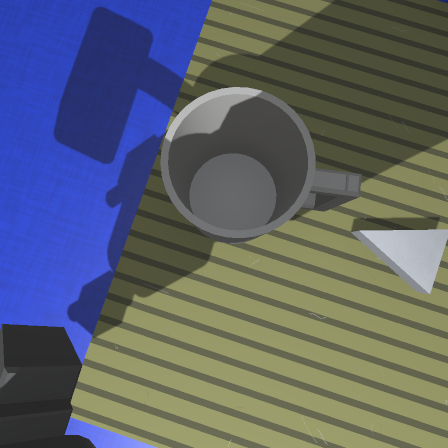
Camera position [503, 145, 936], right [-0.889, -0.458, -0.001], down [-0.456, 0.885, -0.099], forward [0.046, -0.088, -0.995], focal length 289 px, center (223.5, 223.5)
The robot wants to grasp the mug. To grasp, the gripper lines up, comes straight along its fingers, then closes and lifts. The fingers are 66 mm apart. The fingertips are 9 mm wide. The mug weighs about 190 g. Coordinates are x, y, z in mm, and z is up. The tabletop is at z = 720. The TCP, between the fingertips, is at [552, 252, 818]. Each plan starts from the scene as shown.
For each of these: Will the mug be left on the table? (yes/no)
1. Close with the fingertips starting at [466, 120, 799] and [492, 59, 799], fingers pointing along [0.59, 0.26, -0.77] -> yes
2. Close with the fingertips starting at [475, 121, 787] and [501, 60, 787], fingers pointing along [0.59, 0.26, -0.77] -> no
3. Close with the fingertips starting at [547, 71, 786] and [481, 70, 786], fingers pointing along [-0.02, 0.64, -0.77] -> yes
